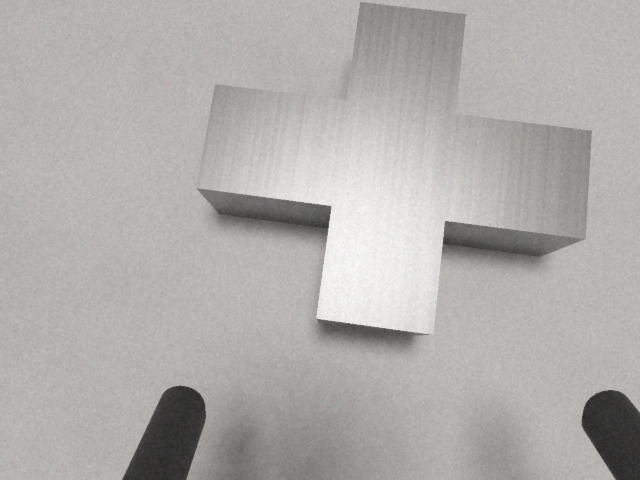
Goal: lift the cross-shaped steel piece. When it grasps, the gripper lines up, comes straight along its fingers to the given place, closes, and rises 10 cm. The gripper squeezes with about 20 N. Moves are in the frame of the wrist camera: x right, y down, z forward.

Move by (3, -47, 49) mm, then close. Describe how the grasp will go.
A finger hits the cross-shaped steel piece on the way in.
